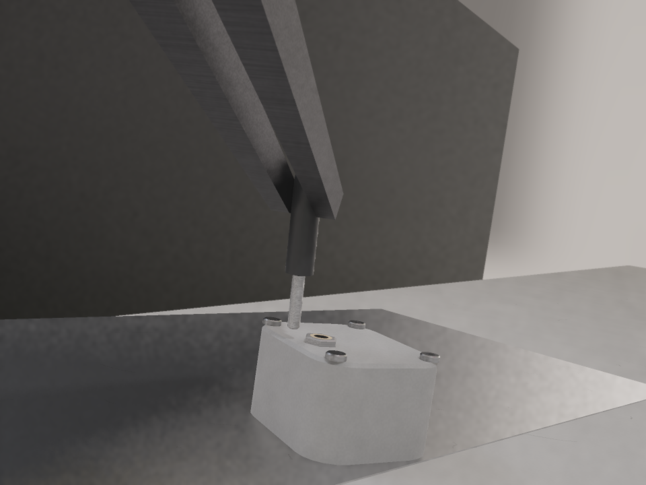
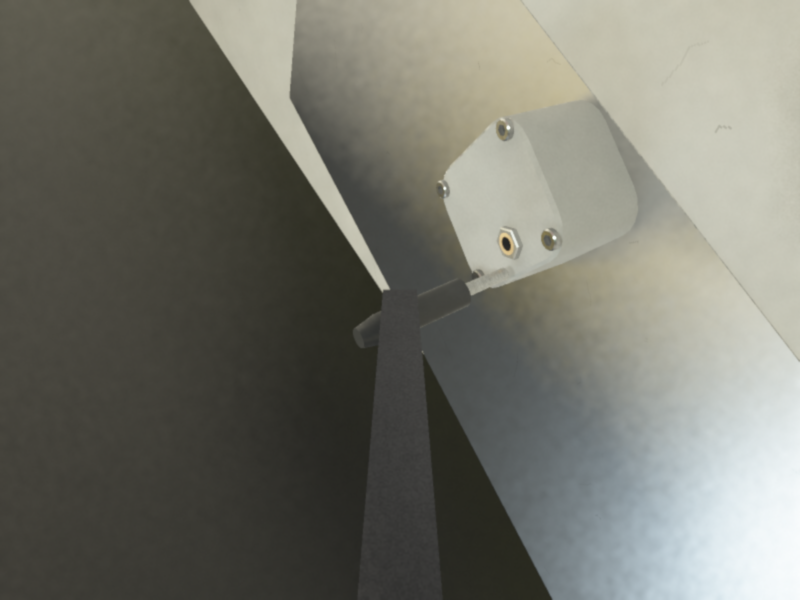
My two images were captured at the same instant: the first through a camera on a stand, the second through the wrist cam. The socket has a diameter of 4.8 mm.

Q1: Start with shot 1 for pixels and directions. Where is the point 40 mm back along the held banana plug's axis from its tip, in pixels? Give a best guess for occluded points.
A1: (306, 203)
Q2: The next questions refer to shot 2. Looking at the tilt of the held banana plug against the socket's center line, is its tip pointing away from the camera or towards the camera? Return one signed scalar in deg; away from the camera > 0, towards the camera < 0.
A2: 4
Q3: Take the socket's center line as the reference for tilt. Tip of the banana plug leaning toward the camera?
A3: No
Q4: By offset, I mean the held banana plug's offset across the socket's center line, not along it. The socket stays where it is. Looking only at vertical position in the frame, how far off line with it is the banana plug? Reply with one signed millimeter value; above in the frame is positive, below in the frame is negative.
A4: -8.6 mm
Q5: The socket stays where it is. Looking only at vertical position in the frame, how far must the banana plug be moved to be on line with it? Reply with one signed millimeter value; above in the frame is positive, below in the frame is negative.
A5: +8.6 mm
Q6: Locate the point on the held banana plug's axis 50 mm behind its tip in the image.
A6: (372, 332)
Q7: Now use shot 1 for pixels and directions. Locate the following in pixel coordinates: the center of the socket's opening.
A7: (321, 336)
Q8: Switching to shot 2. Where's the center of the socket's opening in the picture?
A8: (506, 243)
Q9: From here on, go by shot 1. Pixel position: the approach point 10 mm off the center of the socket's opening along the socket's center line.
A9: (325, 305)
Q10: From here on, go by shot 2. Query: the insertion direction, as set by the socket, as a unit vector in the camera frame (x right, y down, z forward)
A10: [0.87, -0.30, 0.39]
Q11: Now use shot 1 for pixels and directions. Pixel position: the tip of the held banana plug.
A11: (293, 328)
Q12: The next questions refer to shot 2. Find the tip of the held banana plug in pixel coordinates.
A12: (505, 272)
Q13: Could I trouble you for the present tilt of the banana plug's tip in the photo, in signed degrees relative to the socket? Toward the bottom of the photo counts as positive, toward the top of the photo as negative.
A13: -4°
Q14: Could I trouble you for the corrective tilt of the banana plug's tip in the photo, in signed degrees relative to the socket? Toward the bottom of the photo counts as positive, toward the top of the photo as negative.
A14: +4°
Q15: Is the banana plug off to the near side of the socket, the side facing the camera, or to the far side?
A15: far
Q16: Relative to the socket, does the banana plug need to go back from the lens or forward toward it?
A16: Forward toward the lens, 3.2 mm.
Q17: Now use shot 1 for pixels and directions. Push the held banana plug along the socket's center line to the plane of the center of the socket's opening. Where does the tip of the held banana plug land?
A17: (292, 332)
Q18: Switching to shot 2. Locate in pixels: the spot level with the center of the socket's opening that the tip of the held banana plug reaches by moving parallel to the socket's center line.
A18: (509, 271)
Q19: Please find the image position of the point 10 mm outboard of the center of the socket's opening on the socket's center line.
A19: (480, 252)
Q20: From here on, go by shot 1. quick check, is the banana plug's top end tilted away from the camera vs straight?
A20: no
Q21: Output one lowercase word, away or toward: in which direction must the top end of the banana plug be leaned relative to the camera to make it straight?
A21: away
